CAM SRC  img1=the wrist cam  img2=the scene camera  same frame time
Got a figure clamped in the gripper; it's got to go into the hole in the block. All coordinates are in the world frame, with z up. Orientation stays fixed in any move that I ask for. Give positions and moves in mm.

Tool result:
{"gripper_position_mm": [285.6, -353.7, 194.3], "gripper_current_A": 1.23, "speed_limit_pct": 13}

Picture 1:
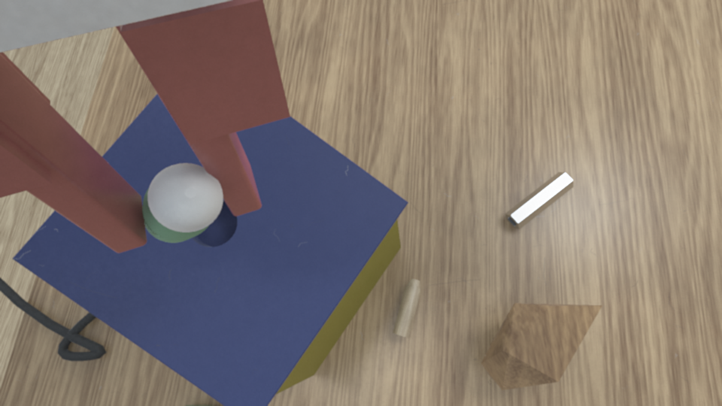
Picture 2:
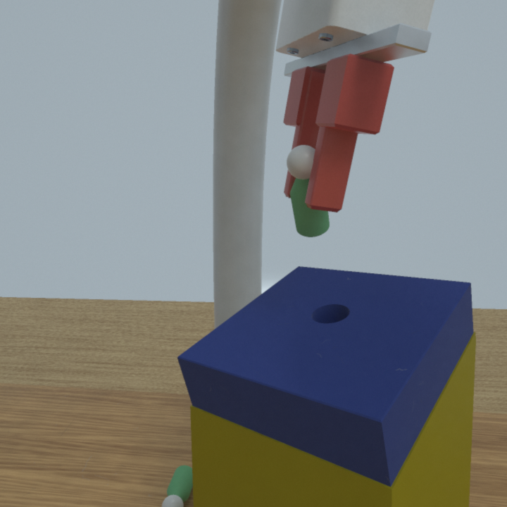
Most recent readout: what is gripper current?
1.23 A
